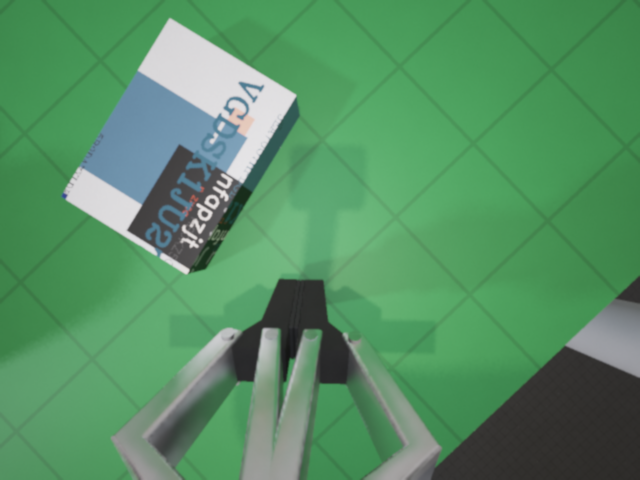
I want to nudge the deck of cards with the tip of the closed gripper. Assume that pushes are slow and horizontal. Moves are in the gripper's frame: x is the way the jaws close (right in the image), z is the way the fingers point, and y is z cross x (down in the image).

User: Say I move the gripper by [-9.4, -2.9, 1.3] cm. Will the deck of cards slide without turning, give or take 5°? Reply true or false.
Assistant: false
